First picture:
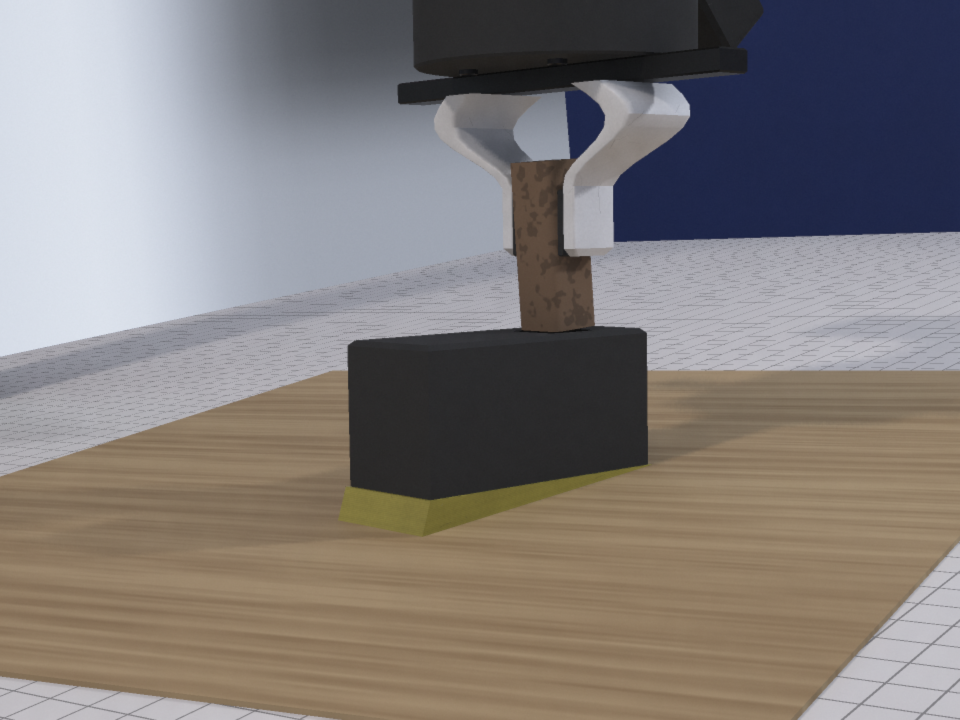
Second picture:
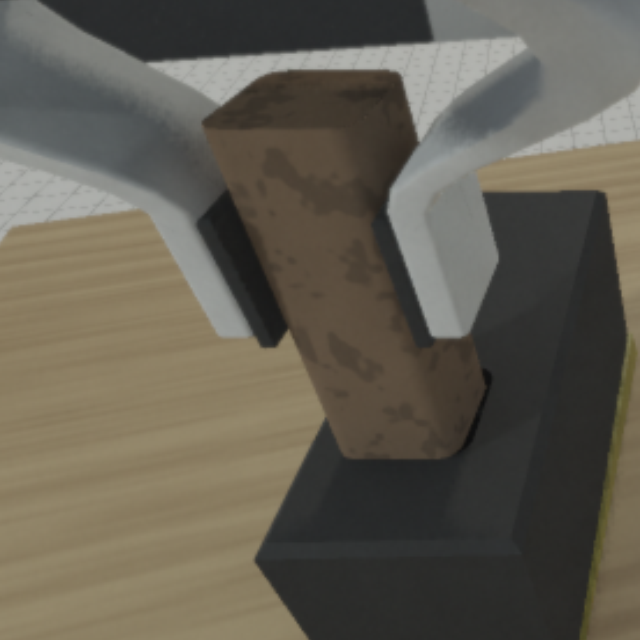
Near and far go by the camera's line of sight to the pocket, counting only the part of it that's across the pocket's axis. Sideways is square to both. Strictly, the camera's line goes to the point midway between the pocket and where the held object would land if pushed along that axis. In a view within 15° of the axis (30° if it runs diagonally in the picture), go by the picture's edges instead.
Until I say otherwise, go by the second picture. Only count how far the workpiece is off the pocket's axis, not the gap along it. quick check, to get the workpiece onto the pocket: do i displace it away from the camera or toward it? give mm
away from the camera, 1.7 mm
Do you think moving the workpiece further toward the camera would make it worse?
Yes
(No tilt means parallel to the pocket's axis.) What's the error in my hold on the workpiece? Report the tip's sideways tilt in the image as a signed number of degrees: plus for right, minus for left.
-2°
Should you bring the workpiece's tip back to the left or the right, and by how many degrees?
The right, 2°
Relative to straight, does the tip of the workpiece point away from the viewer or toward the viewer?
toward
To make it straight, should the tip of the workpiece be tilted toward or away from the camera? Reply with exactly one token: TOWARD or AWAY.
AWAY
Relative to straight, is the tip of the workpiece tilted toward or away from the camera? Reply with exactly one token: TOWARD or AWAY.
TOWARD
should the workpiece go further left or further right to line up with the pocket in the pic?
further right
